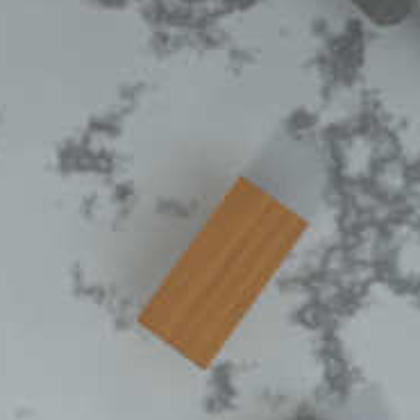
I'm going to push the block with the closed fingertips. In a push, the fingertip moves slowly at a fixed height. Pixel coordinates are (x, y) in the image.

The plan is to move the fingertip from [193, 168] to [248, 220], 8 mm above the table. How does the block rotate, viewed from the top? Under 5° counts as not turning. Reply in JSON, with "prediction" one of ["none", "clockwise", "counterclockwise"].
{"prediction": "clockwise"}
